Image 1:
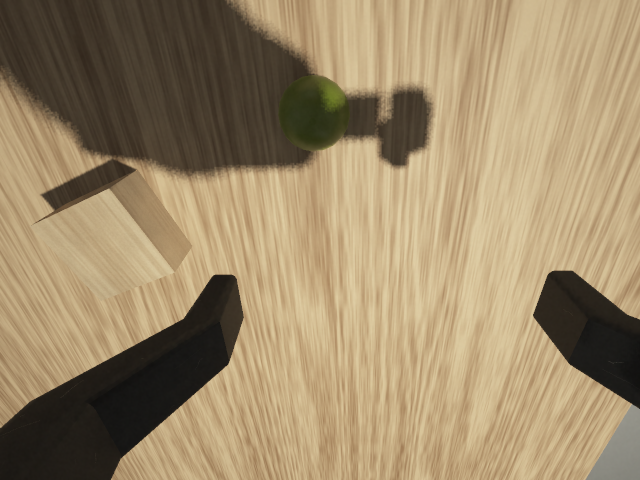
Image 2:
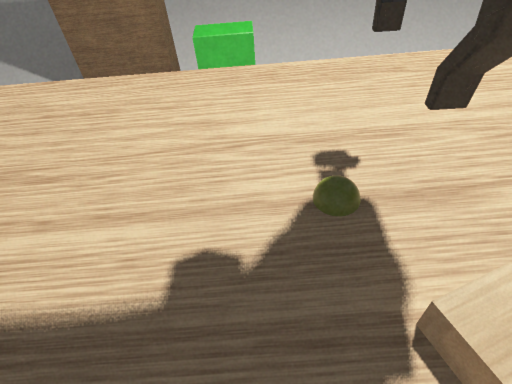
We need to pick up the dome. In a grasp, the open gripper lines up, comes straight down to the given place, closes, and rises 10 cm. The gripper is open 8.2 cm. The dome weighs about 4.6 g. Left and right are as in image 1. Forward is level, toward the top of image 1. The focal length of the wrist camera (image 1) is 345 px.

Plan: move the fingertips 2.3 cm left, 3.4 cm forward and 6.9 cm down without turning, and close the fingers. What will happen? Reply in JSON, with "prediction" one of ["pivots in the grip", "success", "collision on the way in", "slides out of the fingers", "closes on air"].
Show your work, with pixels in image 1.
Open fingertips: (211, 122) and (415, 117)
Their height above the table: 1.2 cm
Way in: clear.
The fingers overlap it by 0.3 cm from their tips.
They meet a corner or a slope.
That's too steep for friction to hold.
Answer: {"prediction": "slides out of the fingers"}

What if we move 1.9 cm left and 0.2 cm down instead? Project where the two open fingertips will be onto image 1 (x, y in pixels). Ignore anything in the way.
(175, 292) and (464, 289)

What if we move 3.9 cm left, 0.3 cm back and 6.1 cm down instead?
(185, 213) and (372, 210)

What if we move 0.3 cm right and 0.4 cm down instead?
(253, 288) and (541, 285)

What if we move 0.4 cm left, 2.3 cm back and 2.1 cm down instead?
(250, 310) and (477, 308)

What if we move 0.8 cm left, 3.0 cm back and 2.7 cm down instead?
(243, 312) and (456, 311)

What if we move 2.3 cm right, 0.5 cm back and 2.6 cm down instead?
(324, 264) and (563, 261)

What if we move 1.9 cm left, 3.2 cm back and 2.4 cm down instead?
(216, 321) and (429, 320)
